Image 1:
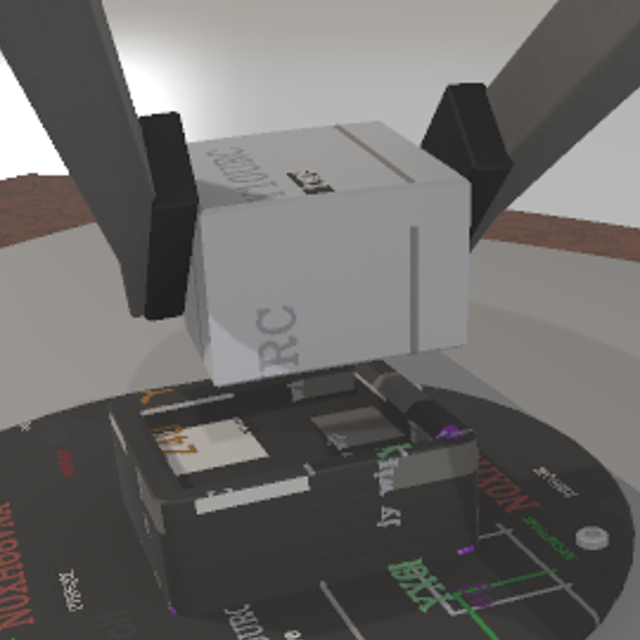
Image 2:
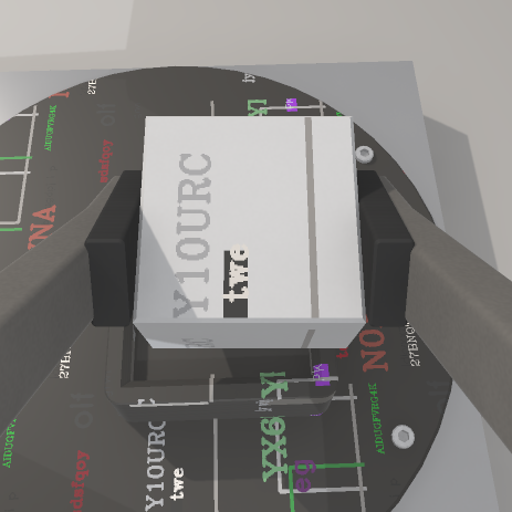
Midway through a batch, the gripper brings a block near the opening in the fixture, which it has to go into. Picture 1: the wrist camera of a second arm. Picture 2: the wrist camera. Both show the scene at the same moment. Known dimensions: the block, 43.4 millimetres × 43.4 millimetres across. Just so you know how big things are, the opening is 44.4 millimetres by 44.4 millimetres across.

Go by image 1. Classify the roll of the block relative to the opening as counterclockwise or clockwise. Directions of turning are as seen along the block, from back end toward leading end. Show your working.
Across its leading end, its midline runs from (194, 338) to (417, 303)
Matched to the opening, that would run from (194, 340) to (416, 301)
So it's rolled about 2° clockwise
Answer: clockwise
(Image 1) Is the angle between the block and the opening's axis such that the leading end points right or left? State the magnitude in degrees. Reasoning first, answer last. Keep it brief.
Leading end at (308, 319)
30 mm back along its center line: (301, 160)
If it were straight, that would be at (296, 156)
The difference has a component of 5.0 px right
At about 5.9 px/mm, that's 5.0 / 5.9 = 0.8 mm
Its back end leans asin(0.8 / 30) = 2° that way, so its leading end points left
Answer: left, 2 deg
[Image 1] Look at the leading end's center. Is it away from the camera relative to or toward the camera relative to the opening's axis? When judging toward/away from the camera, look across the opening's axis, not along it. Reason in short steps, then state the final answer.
Image 1: leading end at (308, 319), opening at (278, 415)
Image 2: leading end at (249, 256), opening at (220, 289)
Let g be the gap along the axis, d the offset away from image 1's camera, and s the offset to the right in image 1
s ≈ 6.9 mm
In image 1 it looks 16.7 mm out along the axis: 0.94 g + 0.35 d - 0.01 s = 16.7
In image 2 it looks 7.0 mm out along the axis: 0.36 g + 0.88 d - 0.32 s = 7.0
Solving: g = 16.4 mm, d = 3.7 mm
Answer: away
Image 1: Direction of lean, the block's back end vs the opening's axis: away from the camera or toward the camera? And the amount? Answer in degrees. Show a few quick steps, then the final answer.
If it were straight, the block would be seen about 74° from end-on
It's seen about 67° from end-on
Its back end leans 74 - 67 = 7° toward the camera, so its leading end points away from the camera
Answer: toward, 7 deg
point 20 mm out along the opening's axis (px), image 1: (268, 310)
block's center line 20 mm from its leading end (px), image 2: (249, 228)
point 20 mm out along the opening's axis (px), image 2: (217, 257)
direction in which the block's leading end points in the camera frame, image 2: [0.00, 0.38, 0.93]
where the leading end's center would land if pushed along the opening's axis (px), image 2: (249, 282)
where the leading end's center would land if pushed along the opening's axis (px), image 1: (315, 404)
